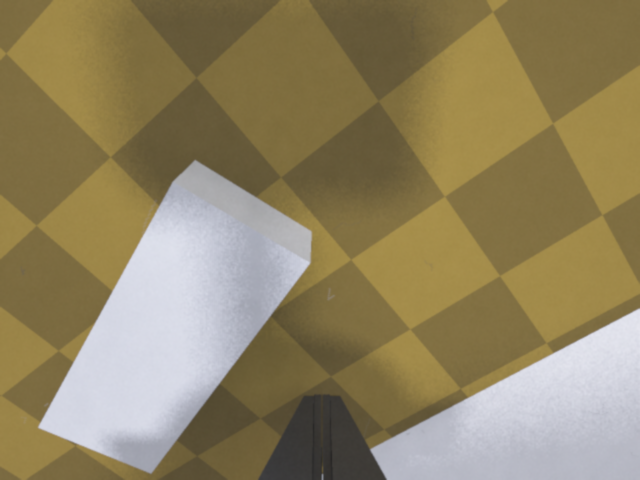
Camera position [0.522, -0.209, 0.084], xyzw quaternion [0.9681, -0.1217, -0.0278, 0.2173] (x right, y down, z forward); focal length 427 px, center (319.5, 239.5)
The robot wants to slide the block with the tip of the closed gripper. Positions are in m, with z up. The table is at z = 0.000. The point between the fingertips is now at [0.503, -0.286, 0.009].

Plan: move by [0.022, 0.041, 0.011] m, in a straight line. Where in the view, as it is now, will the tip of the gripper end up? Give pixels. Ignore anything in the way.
[388, 256]

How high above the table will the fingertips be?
0.019 m

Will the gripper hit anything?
No.
